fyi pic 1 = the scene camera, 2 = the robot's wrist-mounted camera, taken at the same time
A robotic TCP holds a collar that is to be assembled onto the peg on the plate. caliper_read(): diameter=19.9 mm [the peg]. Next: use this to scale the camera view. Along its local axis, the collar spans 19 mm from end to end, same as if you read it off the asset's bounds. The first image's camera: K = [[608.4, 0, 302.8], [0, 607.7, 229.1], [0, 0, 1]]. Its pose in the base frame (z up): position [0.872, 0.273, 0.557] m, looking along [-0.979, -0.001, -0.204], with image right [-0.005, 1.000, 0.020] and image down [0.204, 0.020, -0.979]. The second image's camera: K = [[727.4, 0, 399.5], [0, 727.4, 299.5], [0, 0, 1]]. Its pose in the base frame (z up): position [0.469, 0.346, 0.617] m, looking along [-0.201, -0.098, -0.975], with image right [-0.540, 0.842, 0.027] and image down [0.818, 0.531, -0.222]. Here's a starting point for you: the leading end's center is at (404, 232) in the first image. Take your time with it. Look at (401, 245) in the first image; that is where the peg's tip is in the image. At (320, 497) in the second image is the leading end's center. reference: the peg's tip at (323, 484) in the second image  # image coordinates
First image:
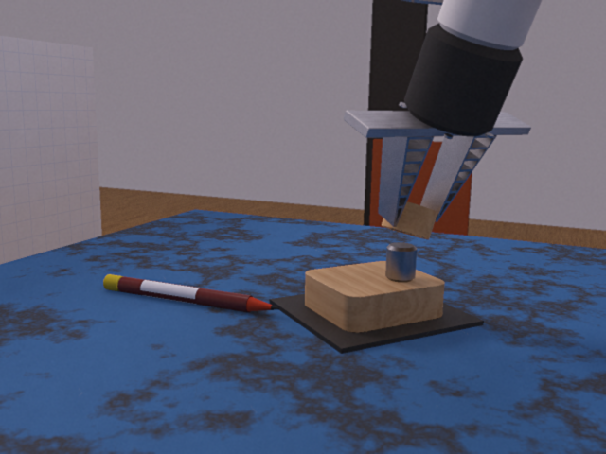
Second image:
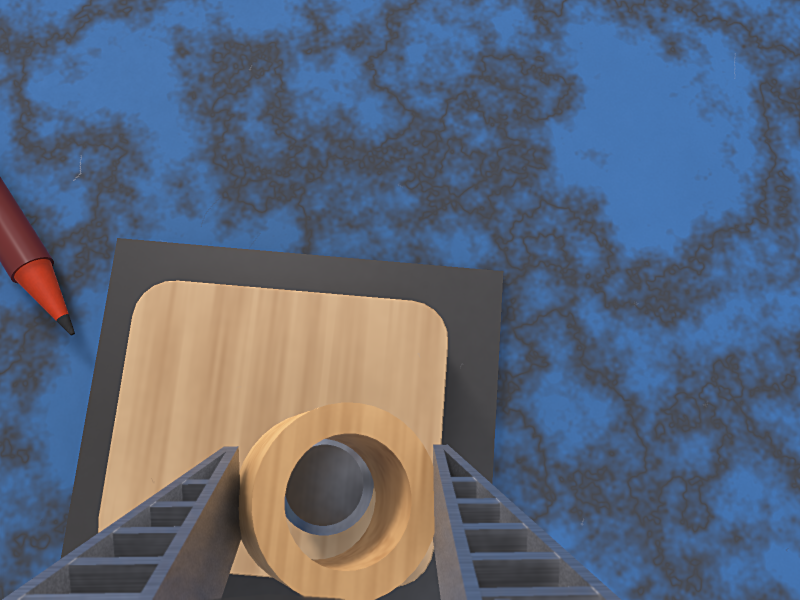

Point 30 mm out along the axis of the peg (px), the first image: (404, 200)
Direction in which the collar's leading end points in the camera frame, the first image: [-0.29, 0.96, 0.00]
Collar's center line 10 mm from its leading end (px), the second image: (335, 499)
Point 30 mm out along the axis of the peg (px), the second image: (309, 489)
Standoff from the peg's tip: 8.8 mm
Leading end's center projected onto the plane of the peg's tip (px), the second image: (323, 496)
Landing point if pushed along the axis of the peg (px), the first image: (404, 245)
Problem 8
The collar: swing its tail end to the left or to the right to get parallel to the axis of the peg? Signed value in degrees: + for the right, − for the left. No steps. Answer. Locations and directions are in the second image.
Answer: -20
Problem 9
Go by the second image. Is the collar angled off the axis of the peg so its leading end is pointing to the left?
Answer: Yes
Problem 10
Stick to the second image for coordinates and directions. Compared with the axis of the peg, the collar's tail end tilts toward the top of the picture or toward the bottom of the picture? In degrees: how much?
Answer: 1° up
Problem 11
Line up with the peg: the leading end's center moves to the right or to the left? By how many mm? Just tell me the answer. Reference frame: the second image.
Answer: 0.1 mm left
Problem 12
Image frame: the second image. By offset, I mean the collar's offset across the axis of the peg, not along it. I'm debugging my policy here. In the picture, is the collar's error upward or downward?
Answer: Downward
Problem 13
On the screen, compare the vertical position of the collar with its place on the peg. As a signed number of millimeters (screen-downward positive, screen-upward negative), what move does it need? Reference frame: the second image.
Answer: -2.2 mm
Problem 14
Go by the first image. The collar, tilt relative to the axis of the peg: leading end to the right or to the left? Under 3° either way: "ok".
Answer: Left
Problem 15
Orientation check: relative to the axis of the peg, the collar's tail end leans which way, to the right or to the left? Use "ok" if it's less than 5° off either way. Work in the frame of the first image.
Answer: Right
